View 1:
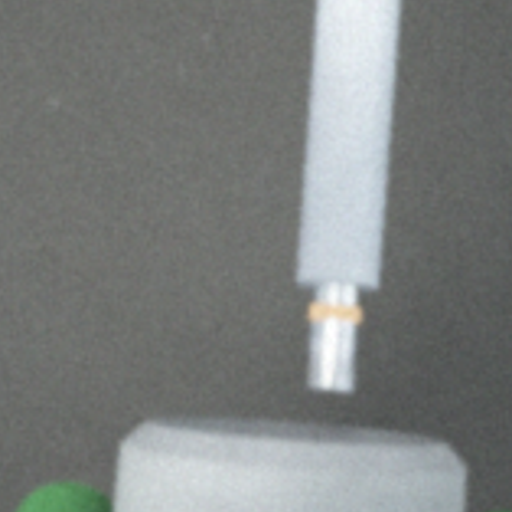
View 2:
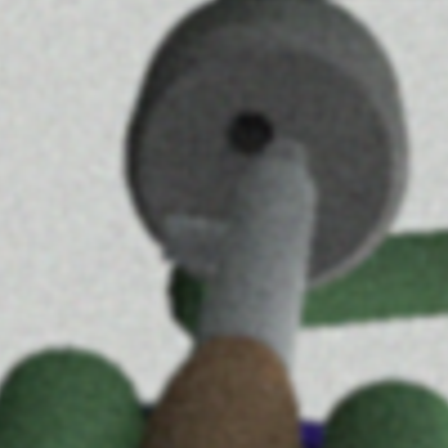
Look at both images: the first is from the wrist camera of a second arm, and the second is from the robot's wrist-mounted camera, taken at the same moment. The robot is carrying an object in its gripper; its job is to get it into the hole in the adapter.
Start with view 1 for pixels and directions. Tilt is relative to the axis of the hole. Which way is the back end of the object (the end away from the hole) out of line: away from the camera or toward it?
Away from the camera

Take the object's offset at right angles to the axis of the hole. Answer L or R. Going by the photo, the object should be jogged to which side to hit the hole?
R

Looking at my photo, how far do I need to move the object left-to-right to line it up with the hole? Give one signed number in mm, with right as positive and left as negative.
+1 mm

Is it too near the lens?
Yes

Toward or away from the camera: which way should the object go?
Away from the camera

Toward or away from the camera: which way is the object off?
Toward the camera
